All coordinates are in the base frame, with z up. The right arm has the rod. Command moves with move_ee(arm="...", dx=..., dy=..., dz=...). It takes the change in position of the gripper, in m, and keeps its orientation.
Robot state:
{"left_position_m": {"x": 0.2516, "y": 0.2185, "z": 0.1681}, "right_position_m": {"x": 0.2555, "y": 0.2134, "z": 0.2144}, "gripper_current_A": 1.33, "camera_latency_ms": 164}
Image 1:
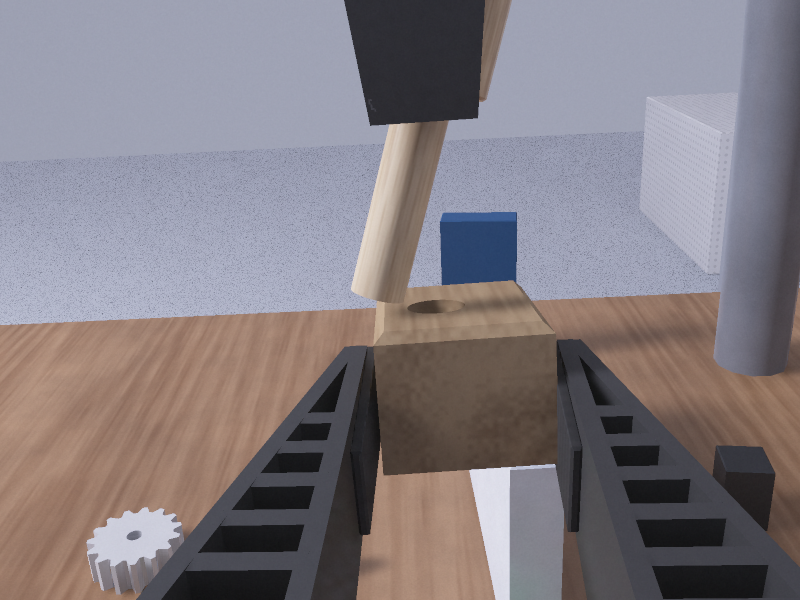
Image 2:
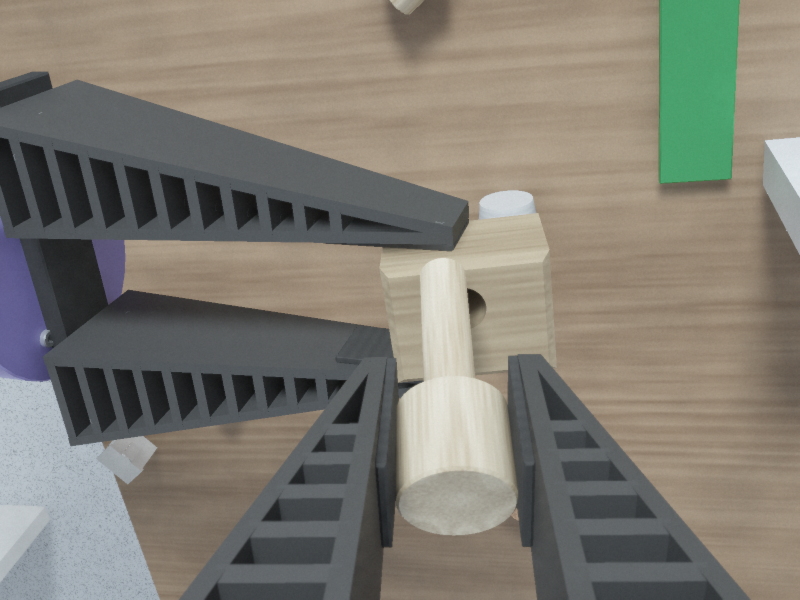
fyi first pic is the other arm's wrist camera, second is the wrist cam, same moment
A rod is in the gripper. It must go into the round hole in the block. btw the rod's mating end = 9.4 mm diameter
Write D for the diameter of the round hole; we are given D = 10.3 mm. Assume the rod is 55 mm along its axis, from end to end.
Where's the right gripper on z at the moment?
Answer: 0.2144
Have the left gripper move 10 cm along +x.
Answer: move_ee(arm="left", dx=0.1000, dy=0.0000, dz=0.0000)
